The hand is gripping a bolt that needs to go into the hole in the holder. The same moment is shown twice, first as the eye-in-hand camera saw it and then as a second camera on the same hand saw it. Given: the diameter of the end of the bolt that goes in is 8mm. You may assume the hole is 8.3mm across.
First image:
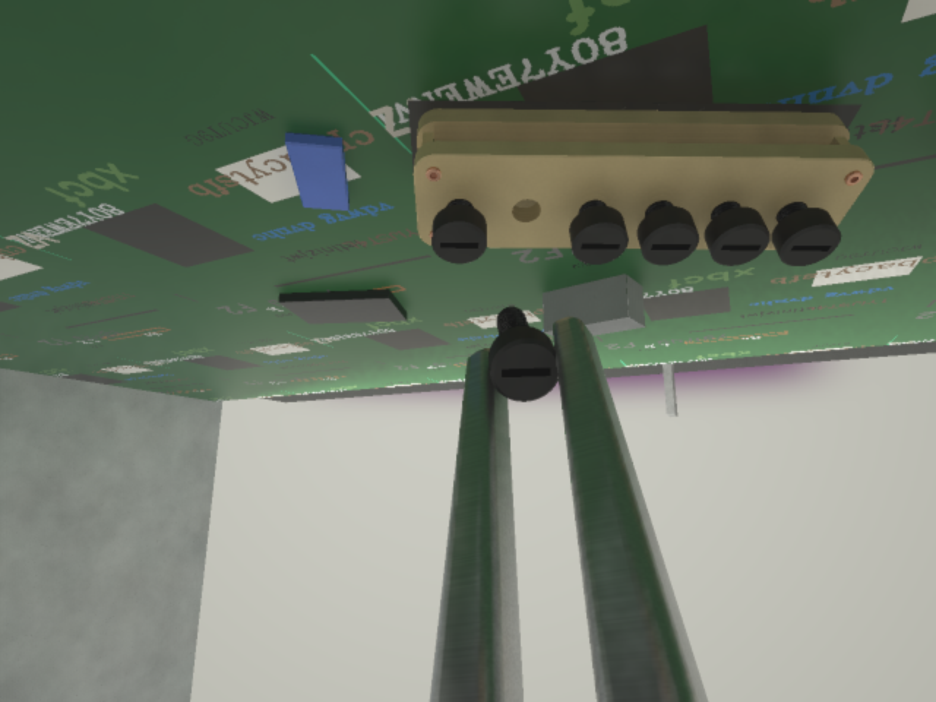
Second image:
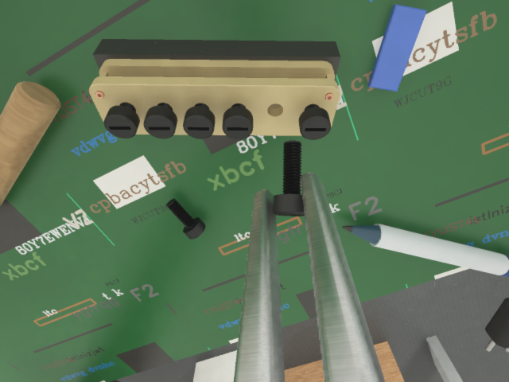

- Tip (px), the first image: [510, 319]
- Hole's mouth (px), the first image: [526, 211]
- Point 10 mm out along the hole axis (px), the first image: [528, 234]
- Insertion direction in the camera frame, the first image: [0.00, -0.80, 0.60]
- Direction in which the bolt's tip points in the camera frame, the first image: [-0.03, -0.41, 0.91]
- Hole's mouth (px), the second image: [275, 110]
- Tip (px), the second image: [292, 143]
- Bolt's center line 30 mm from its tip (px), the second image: [291, 212]
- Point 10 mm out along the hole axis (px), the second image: [276, 123]
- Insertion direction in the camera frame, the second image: [0.00, -0.80, 0.60]
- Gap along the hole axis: 33.5 mm
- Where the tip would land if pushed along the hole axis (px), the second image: [287, 95]
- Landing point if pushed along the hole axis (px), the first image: [505, 234]
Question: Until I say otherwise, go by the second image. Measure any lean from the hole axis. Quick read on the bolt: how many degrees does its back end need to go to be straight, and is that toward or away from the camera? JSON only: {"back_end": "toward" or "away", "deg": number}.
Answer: {"back_end": "toward", "deg": 28}
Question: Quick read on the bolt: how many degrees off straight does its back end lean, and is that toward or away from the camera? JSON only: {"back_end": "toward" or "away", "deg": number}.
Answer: {"back_end": "away", "deg": 28}
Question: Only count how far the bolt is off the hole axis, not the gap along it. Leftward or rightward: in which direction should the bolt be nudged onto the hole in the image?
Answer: Leftward
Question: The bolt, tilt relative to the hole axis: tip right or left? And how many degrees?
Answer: Right, 6°
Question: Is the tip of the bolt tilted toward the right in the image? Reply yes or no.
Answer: yes
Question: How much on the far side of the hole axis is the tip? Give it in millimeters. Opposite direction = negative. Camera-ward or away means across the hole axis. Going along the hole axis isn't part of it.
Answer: -7.9
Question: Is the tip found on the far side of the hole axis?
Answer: No
